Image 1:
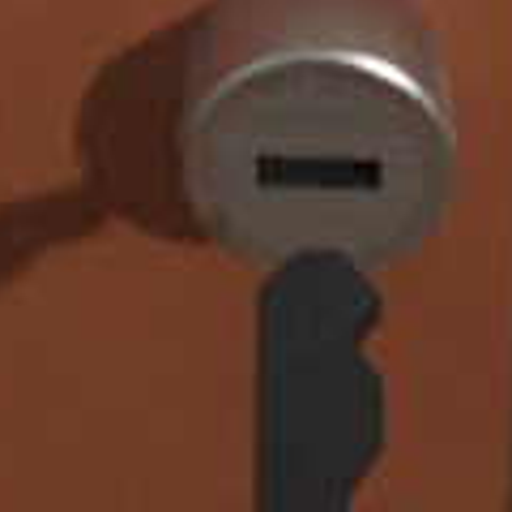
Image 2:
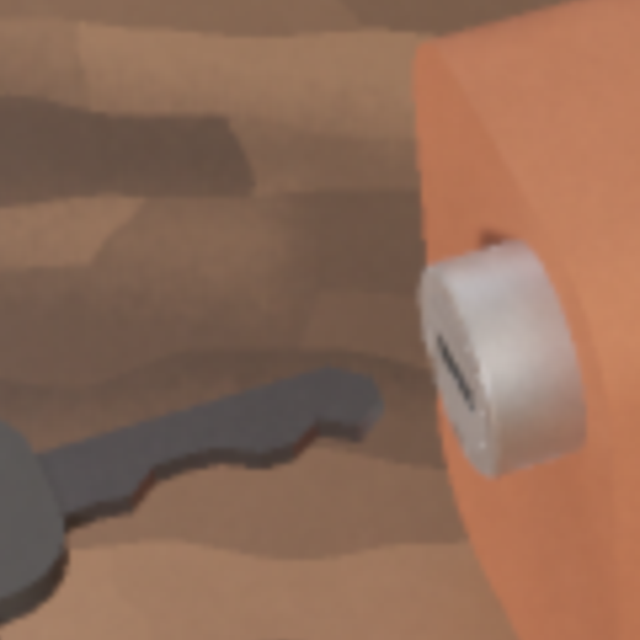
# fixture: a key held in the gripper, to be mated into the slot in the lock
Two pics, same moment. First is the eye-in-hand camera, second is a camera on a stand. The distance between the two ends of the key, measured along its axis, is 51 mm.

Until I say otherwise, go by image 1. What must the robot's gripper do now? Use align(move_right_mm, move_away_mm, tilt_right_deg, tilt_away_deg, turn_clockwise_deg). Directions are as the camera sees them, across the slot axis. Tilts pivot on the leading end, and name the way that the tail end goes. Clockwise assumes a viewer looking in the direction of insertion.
align(0.2, 0.0, 0, 0, 0)
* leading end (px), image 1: (318, 262)
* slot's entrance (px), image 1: (318, 172)
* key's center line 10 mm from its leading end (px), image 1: (322, 412)
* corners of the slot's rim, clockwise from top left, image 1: (255, 154), (382, 158), (381, 190), (255, 186)
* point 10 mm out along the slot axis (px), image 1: (322, 307)
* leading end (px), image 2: (378, 394)
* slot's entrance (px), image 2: (456, 372)
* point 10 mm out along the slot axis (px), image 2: (343, 406)
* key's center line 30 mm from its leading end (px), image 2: (29, 500)
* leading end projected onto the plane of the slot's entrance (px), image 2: (455, 371)
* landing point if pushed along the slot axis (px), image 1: (315, 172)
